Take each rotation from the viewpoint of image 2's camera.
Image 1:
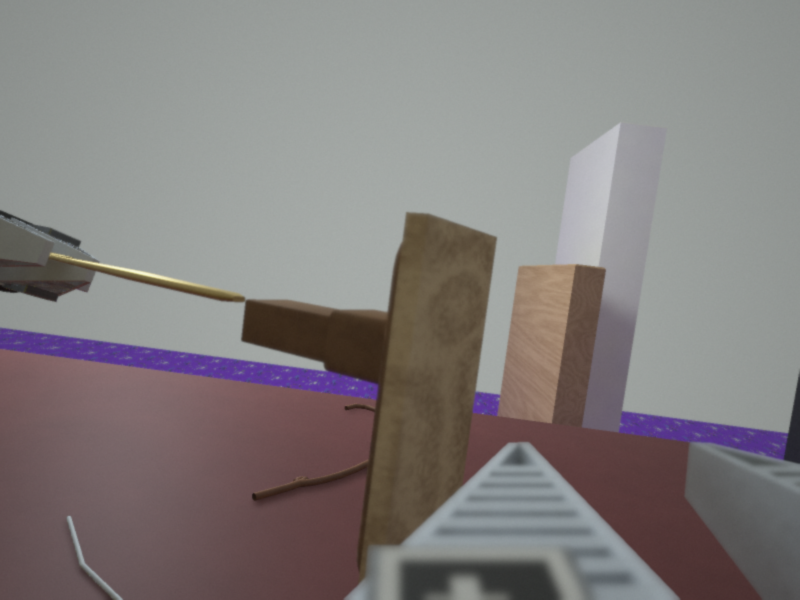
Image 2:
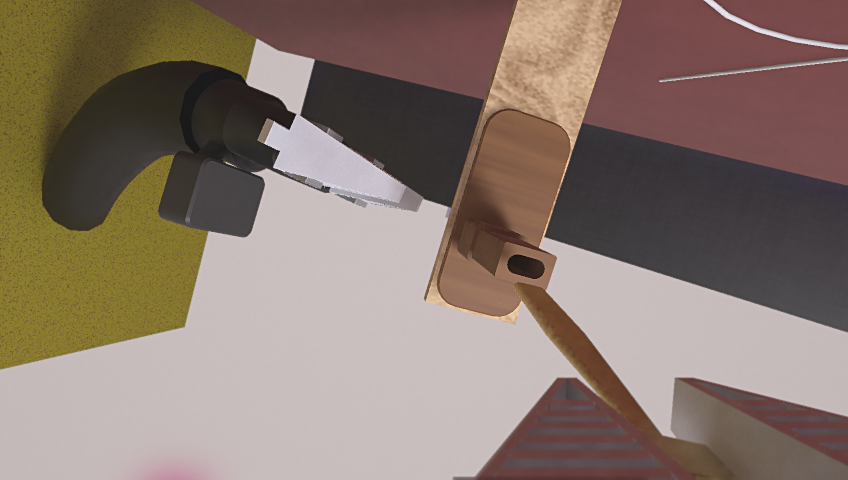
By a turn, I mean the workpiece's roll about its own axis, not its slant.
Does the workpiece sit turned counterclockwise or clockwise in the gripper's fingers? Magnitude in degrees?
Clockwise, 13 deg

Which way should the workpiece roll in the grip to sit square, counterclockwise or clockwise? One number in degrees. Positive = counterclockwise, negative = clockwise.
13
